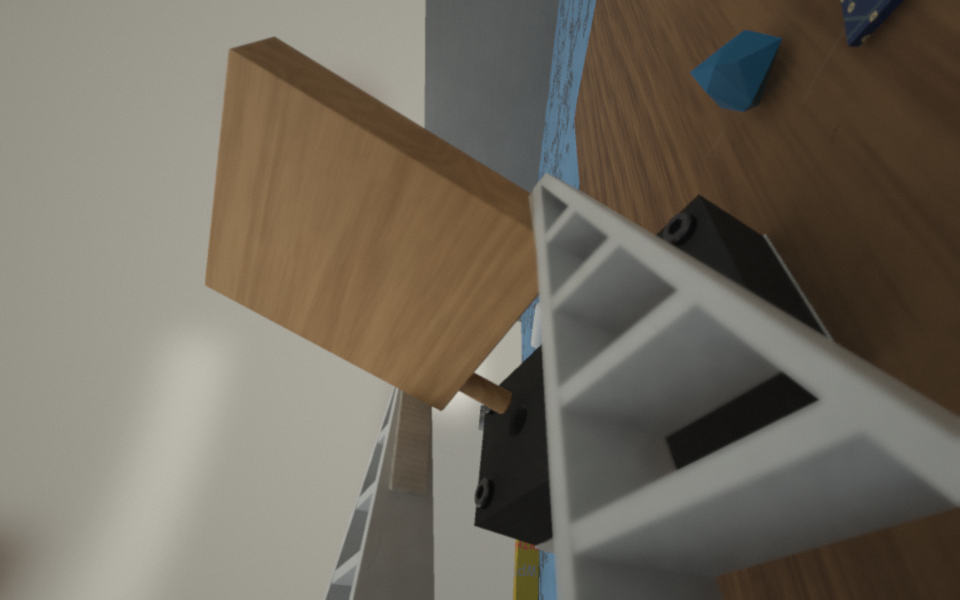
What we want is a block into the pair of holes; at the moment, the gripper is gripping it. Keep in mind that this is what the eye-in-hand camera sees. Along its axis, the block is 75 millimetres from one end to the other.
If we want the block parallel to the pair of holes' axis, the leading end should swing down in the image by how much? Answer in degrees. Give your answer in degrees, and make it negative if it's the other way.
-5

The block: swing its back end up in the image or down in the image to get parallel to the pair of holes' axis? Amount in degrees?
down, 5°

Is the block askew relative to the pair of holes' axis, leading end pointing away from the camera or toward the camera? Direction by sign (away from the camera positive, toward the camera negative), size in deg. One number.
-9

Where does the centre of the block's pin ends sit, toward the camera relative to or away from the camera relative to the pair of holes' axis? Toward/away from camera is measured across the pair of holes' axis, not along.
away

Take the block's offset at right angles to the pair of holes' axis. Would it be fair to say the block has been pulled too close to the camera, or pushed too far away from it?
pushed

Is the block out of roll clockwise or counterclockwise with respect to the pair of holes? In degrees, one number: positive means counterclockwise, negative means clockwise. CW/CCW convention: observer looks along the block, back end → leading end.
0
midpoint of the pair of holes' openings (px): (568, 378)
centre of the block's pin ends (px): (552, 358)
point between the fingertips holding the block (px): (472, 298)
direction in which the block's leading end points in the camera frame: [0.86, 0.49, 0.12]
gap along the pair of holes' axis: 4 mm
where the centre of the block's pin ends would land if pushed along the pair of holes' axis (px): (568, 366)
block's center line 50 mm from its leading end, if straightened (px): (332, 256)
